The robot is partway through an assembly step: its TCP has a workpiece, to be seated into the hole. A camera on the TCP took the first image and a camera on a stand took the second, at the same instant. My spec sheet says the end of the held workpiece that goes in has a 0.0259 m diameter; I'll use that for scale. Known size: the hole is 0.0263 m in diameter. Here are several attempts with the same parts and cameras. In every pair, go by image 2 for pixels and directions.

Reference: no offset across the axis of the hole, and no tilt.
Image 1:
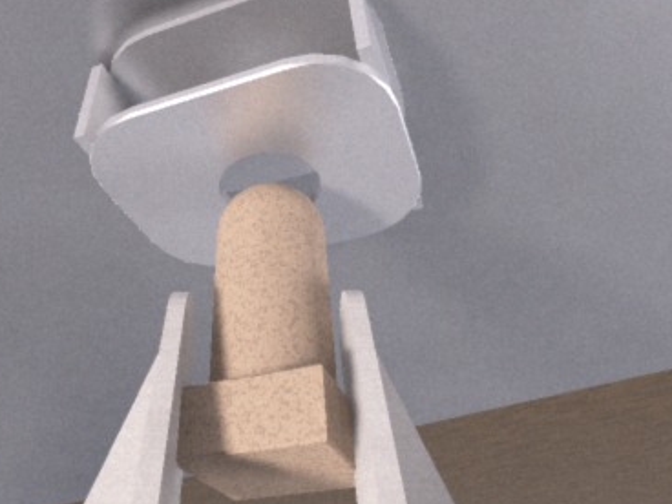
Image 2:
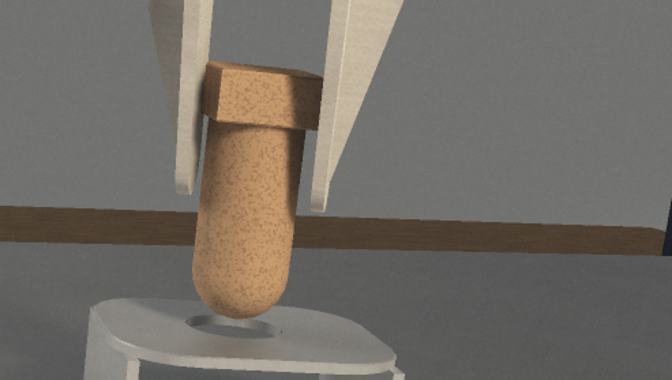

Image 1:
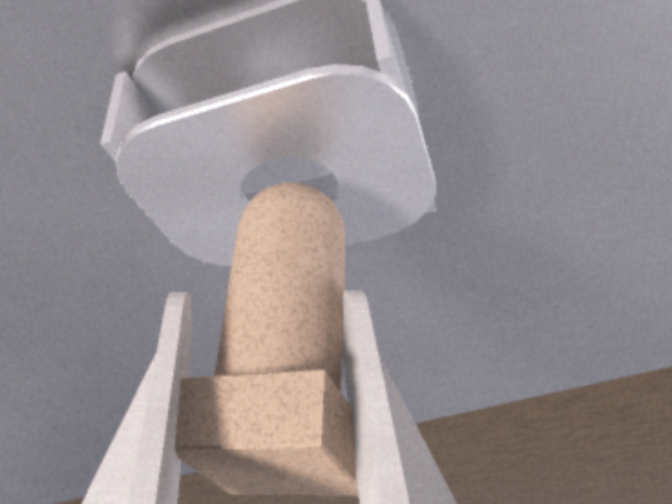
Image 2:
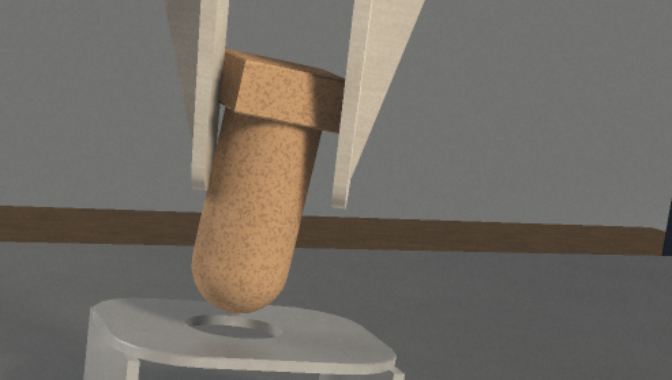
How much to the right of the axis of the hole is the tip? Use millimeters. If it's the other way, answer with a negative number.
-1.6
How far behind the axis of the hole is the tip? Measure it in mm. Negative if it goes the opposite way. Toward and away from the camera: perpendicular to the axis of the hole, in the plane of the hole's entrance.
-4.8
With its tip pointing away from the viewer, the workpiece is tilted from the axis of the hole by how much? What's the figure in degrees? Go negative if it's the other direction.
1
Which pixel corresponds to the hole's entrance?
(233, 326)
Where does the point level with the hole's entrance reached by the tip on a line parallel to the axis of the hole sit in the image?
(227, 329)

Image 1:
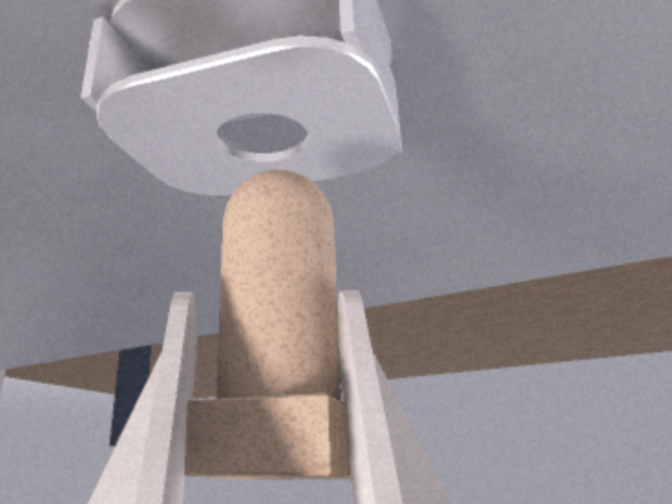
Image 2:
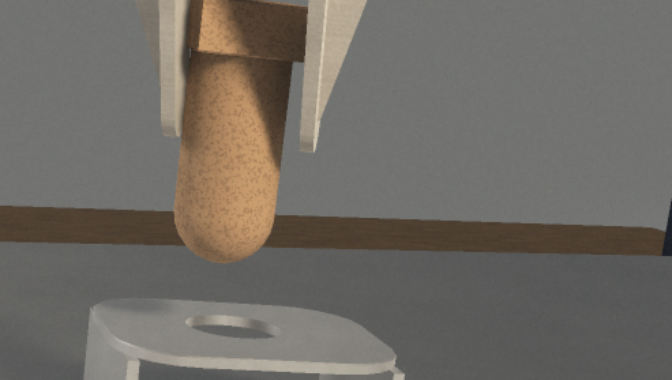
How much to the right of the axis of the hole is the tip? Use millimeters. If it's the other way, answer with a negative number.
-5.9
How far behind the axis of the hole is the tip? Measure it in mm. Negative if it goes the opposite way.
-15.2
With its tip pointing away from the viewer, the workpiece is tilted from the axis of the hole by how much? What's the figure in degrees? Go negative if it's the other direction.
0
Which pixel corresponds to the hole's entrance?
(233, 326)
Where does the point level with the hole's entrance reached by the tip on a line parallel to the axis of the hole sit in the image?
(210, 336)
